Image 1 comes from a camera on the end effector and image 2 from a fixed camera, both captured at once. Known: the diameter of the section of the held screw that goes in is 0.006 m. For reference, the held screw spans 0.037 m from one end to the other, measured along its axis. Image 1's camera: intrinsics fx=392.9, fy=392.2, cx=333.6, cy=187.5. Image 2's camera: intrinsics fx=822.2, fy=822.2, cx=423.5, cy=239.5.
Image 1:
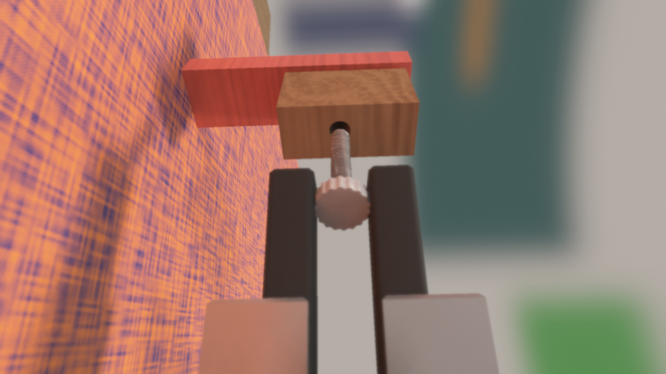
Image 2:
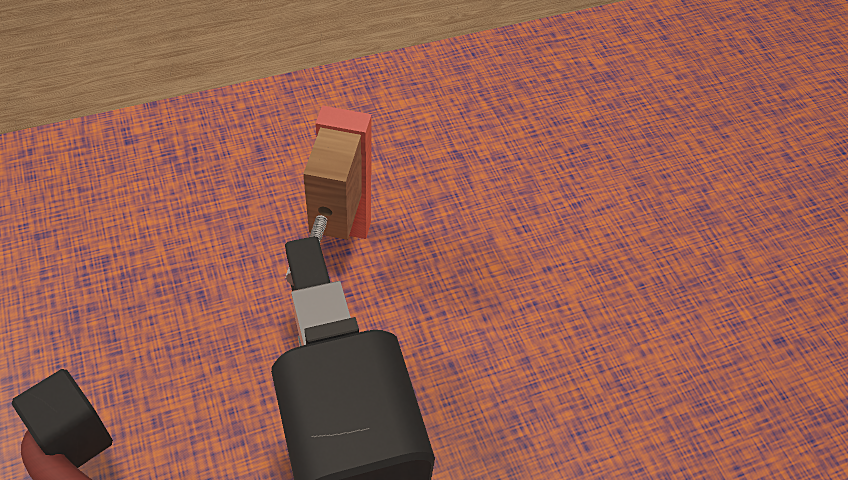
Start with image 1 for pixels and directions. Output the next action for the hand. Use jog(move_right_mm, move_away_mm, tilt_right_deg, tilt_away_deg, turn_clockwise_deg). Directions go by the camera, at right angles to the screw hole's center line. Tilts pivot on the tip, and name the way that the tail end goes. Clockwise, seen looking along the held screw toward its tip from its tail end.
jog(0.0, 0.4, 0, 0, 0)
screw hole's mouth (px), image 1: [339, 130]
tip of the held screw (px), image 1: [340, 136]
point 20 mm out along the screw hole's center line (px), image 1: [341, 163]
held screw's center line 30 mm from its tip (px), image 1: [341, 193]
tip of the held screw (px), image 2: [321, 218]
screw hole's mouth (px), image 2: [325, 211]
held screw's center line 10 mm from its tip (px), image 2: [316, 235]
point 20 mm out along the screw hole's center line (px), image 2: [314, 244]
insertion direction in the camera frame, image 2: [0.19, -0.79, 0.58]
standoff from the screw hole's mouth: 5 mm
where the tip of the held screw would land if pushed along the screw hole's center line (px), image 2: [324, 211]
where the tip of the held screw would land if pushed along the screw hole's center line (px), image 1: [339, 129]
